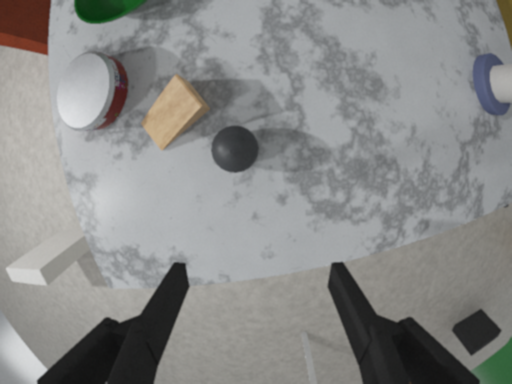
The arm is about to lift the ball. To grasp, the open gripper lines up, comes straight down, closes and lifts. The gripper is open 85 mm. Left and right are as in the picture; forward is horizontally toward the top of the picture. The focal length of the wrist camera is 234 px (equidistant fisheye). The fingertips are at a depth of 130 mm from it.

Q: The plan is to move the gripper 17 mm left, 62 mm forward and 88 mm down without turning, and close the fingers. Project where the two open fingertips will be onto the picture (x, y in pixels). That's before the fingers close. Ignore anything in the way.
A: [191, 154] and [288, 153]

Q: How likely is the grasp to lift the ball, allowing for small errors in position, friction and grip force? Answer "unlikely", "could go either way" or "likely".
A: likely

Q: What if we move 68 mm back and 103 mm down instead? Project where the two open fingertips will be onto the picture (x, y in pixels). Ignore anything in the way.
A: [219, 270] and [296, 270]

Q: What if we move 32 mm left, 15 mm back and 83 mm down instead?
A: [181, 236] and [269, 237]

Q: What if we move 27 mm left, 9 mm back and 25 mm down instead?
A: [163, 262] and [280, 266]

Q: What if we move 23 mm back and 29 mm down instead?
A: [201, 277] and [314, 277]

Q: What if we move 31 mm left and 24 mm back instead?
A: [150, 299] and [276, 306]

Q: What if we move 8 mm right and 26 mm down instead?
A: [208, 254] and [329, 253]

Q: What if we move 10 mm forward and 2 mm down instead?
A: [186, 260] and [330, 260]
